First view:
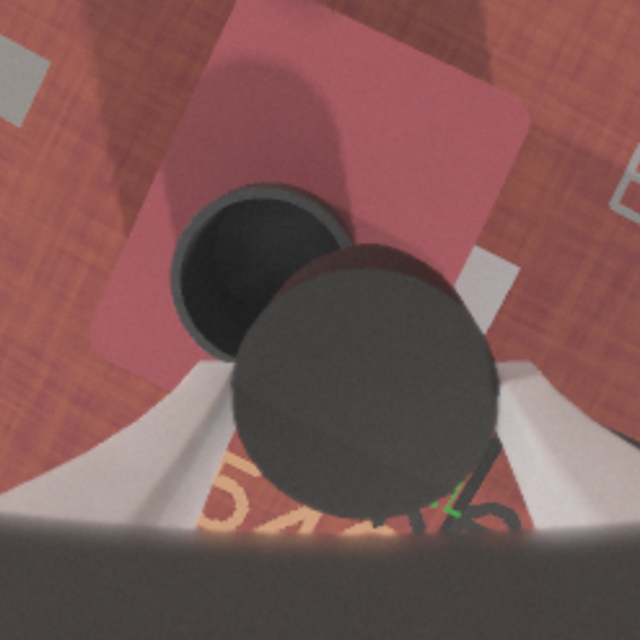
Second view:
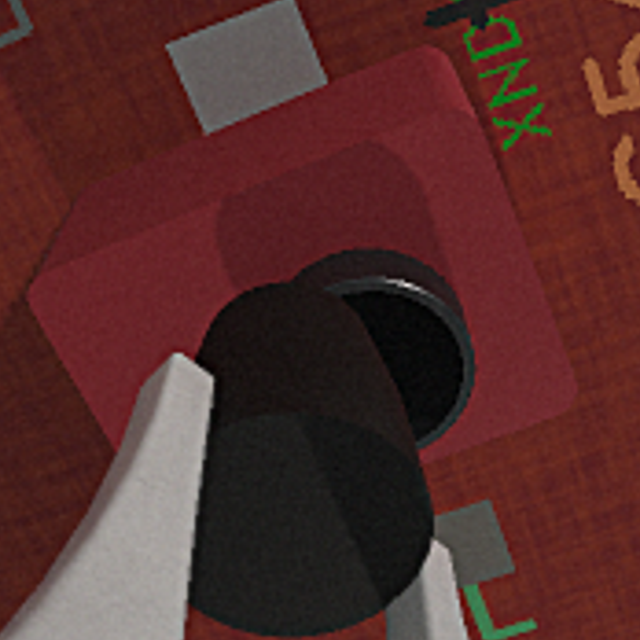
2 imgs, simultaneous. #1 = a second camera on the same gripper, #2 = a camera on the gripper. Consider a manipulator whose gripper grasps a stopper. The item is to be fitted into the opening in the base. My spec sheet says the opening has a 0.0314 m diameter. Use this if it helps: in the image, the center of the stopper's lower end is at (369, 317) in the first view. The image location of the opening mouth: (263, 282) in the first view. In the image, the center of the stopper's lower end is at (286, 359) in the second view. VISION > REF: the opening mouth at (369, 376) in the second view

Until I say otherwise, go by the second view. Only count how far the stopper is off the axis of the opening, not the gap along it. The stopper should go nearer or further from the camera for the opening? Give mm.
Further, 15.0 mm.
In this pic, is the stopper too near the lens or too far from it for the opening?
Too near
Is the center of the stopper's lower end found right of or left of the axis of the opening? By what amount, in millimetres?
left, 12.7 mm
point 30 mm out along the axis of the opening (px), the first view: (241, 317)
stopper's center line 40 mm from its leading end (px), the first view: (365, 397)
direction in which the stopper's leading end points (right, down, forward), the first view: [0.02, -0.03, 1.00]
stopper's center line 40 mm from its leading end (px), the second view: (291, 528)
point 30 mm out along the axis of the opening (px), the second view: (378, 481)
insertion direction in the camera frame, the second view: [0.03, -0.43, 0.90]
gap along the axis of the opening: 20.0 mm
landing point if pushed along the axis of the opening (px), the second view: (289, 297)
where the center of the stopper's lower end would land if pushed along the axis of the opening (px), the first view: (369, 294)
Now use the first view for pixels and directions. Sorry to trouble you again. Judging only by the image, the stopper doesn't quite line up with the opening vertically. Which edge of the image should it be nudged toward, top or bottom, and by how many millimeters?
Top, 2.1 mm
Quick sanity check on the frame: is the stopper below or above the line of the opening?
Below
